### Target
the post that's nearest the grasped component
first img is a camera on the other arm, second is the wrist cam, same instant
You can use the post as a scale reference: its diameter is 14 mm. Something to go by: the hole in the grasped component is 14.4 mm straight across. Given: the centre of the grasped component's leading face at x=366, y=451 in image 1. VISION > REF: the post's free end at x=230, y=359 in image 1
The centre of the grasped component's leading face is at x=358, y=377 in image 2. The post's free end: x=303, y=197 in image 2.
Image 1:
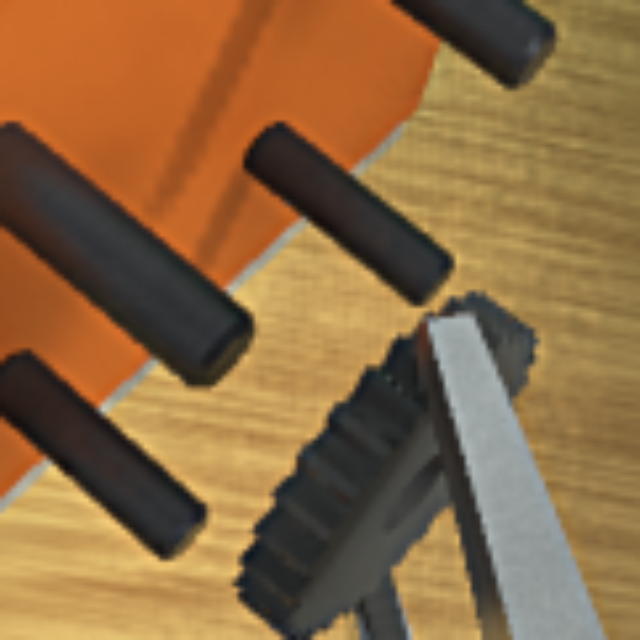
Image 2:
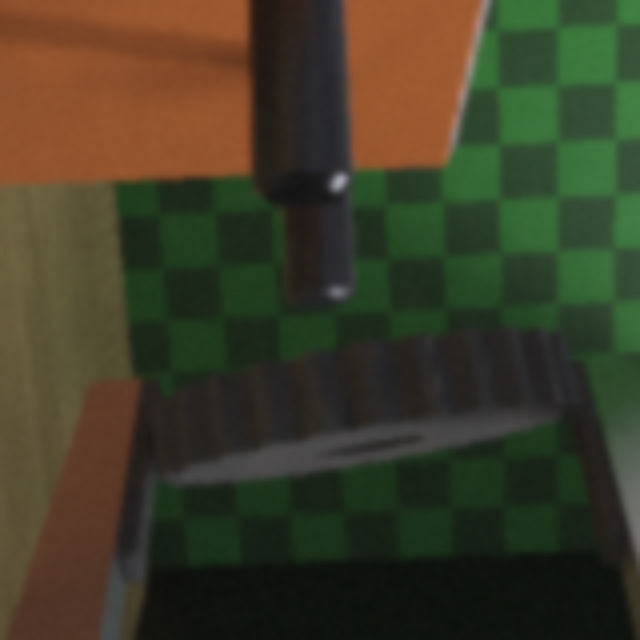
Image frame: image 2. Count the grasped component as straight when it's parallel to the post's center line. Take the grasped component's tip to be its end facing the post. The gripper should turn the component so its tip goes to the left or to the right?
So the tip goes to the right.
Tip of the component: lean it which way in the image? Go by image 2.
Right
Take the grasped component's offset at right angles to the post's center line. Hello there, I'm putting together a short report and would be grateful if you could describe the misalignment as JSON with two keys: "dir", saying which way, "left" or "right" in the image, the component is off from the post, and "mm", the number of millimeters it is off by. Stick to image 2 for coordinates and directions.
{"dir": "right", "mm": 6.3}
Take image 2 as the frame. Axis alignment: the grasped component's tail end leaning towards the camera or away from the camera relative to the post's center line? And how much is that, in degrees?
1° towards
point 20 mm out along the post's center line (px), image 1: x=336, y=449
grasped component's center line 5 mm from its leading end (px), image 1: x=394, y=473
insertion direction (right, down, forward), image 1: [-0.73, -0.64, 0.23]
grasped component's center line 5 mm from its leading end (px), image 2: x=365, y=416
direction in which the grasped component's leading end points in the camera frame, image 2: [-0.16, -0.93, 0.34]
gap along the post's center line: 24.2 mm
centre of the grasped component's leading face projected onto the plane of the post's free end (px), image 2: x=349, y=195
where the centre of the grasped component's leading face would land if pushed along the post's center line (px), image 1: x=234, y=339
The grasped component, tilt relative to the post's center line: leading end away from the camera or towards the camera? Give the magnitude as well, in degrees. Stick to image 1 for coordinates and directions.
7° away
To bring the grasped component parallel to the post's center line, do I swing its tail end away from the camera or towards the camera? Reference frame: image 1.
away
